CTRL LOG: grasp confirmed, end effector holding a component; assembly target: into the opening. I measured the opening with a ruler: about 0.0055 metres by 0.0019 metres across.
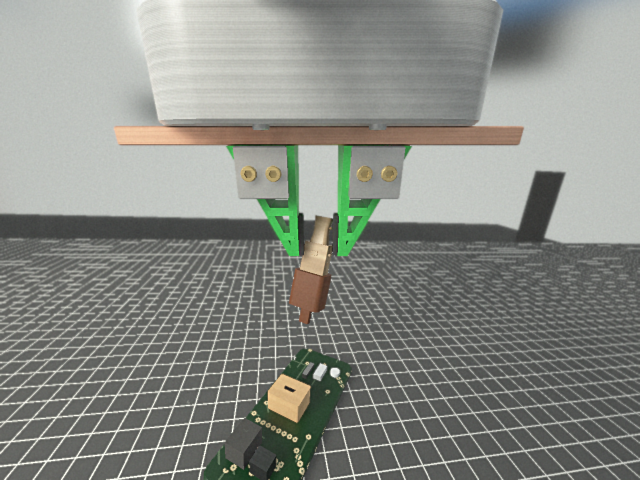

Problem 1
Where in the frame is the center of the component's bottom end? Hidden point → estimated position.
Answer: (303, 322)
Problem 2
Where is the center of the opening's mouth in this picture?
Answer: (289, 389)
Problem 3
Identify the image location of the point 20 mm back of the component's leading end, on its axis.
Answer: (312, 278)
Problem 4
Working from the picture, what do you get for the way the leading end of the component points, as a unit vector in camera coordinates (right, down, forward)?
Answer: [-0.19, 0.98, 0.10]
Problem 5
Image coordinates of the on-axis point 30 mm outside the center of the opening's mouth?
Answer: (291, 330)
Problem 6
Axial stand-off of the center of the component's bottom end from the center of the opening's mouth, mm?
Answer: 28.3 mm
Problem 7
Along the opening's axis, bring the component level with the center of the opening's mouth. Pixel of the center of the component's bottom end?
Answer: (301, 374)
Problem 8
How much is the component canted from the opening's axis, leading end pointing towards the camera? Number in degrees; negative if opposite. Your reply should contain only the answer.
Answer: +11
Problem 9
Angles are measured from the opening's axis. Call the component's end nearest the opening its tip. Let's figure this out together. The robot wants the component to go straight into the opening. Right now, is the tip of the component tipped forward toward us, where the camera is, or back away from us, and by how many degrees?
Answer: Forward toward us, 11 degrees.
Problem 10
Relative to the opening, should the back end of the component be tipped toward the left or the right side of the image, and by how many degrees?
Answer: Toward the left side, 8 degrees
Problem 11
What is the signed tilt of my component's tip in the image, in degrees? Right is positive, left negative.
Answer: -8°
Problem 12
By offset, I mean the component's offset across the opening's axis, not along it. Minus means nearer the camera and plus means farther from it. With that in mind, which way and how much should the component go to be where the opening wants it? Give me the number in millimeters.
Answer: -8.5 mm
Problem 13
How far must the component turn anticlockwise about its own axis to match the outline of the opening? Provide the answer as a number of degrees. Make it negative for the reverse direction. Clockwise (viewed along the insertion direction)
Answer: +1
